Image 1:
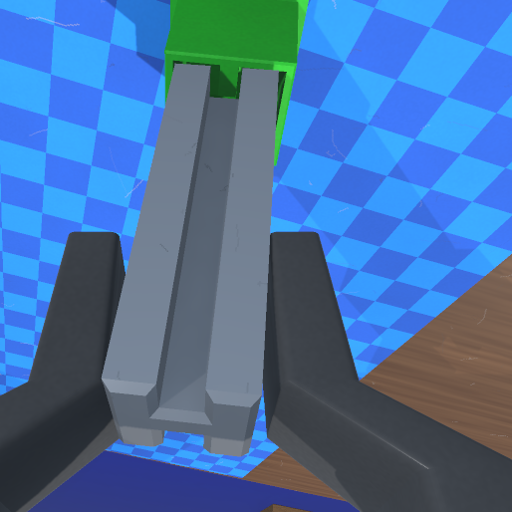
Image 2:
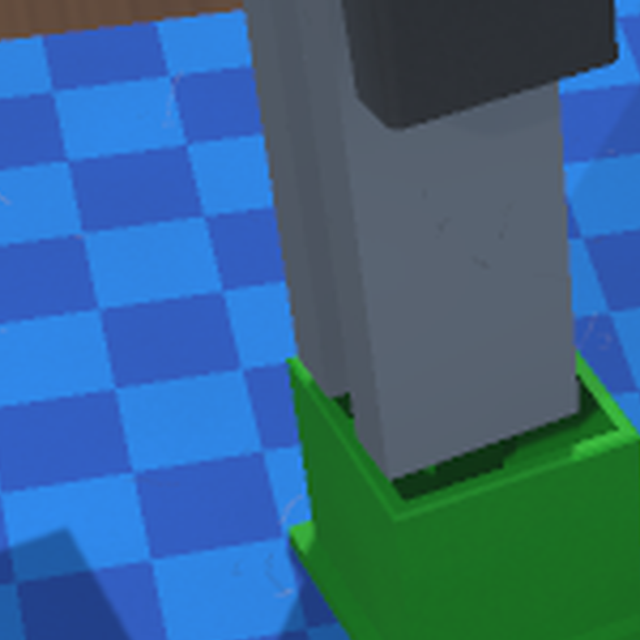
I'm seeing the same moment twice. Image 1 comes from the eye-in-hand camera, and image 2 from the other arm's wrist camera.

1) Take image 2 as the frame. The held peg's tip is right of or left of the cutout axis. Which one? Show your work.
Leading end at (438, 393), cutout at (463, 395)
Gap along the axis ≈ 1.2 mm
Pushed straight in, it lands at (439, 403)
Its miss has a component of 24.4 px left
Scale that way ≈ 11.06 px/mm
Offset = 24.4 / 11.06 = 2.2 mm
Final answer: left

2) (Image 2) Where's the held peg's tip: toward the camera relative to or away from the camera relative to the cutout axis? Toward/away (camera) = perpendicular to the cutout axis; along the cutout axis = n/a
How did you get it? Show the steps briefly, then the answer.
Image 2: leading end at (438, 393), cutout at (463, 395)
Image 1: leading end at (224, 107), cutout at (224, 114)
Let g be the gap along the axis, d the offset away from image 2's camera, and s the offset to the right in image 2
s ≈ -2.2 mm
In image 2 it looks 0.3 mm out along the axis: 0.76 g + 0.65 d = 0.3
In image 1 it looks -0.2 mm across the axis (right is positive): 0.95 d - 0.32 s = -0.2
Solving: g = 1.2 mm, d = -1.0 mm
Final answer: toward

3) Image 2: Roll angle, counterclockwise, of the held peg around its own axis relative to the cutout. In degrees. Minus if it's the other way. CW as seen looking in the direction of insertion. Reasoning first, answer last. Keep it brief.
Across its leading end, its midline runs from (354, 423) to (520, 364)
Matched to the cutout, that would run from (353, 421) to (521, 366)
So it's rolled about 2° counterclockwise
Final answer: 2
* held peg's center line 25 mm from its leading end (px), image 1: (212, 198)
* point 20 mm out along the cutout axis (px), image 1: (215, 183)
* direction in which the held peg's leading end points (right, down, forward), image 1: [0.12, -0.82, 0.57]
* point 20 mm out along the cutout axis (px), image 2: (445, 214)
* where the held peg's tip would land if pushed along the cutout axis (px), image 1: (225, 103)
